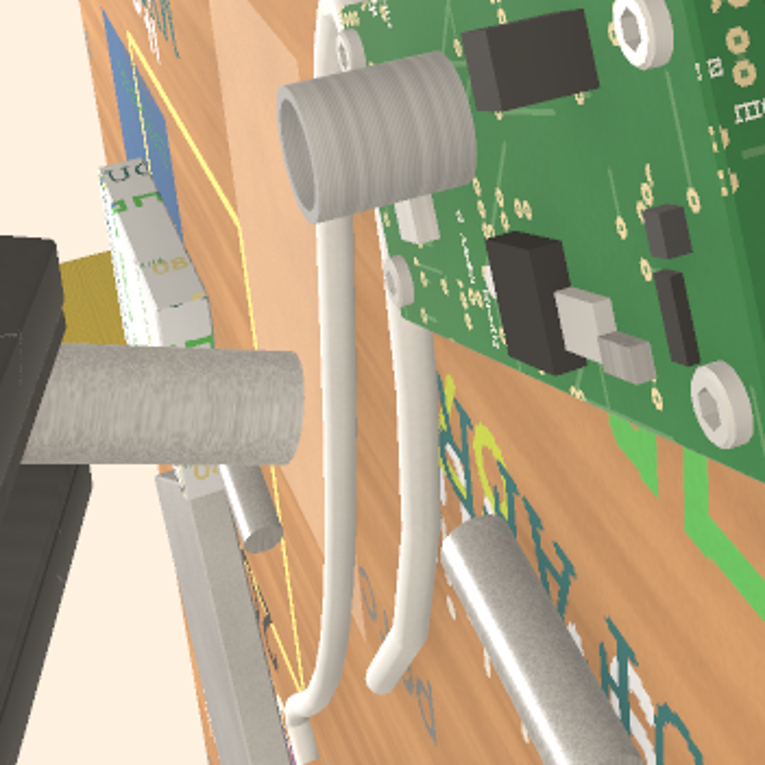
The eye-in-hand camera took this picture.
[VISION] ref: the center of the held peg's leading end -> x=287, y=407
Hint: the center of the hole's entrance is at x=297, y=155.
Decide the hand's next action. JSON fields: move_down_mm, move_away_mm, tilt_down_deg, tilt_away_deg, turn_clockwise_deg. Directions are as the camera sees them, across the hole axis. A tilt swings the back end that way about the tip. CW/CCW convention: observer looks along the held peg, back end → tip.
{"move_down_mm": -20.0, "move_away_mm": 17.3, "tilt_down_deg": 18, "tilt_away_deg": 6, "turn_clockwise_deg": 0}
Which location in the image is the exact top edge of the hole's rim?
x=283, y=99
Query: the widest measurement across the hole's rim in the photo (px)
114
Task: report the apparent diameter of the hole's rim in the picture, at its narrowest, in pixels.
24
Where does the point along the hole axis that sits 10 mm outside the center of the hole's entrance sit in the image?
x=187, y=181
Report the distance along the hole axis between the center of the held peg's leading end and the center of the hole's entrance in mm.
9.0 mm
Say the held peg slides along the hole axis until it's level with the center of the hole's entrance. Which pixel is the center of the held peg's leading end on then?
x=397, y=373
